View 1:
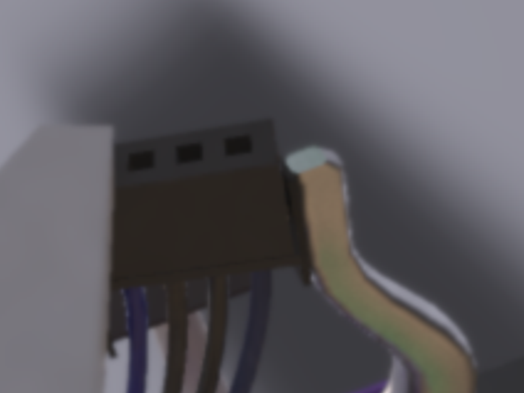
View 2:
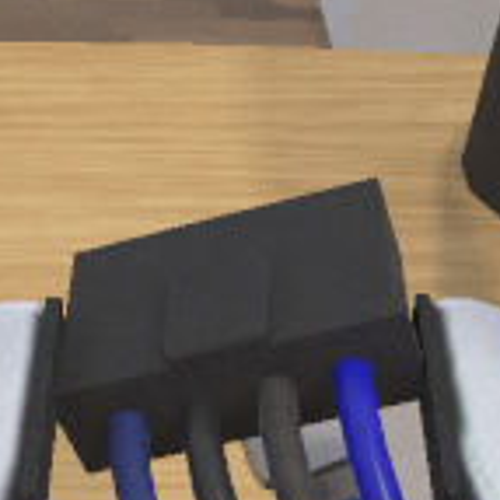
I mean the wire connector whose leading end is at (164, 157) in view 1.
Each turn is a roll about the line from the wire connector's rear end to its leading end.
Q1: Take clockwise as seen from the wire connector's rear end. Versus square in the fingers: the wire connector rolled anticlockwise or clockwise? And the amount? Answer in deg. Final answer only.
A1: anticlockwise, 17°
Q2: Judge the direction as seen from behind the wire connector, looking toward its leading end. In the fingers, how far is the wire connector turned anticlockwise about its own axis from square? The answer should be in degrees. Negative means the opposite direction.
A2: 17
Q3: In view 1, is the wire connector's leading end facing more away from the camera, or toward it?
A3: toward
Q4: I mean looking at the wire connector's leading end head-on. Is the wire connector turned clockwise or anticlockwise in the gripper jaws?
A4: clockwise
